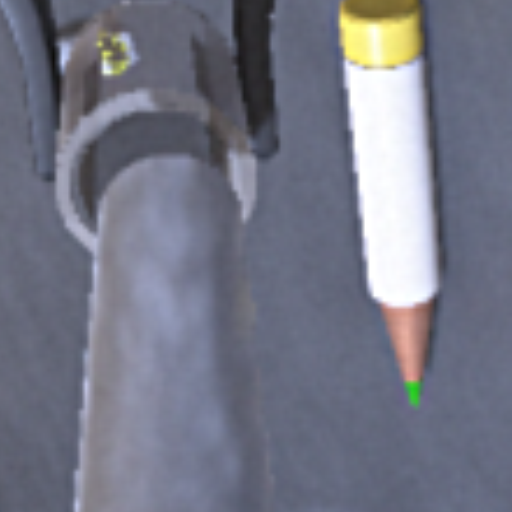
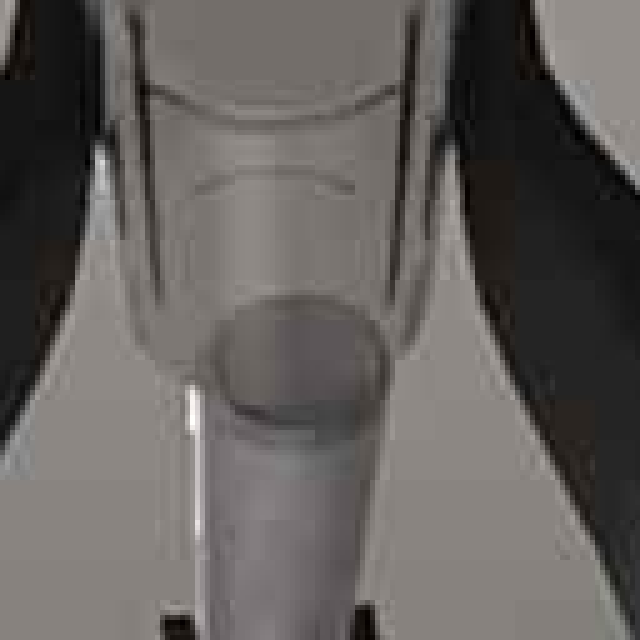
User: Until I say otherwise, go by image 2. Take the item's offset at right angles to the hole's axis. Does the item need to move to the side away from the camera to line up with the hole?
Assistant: Yes

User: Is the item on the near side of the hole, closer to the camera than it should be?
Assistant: Yes

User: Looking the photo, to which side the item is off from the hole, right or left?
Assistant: Right

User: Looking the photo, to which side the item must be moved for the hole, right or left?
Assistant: Left
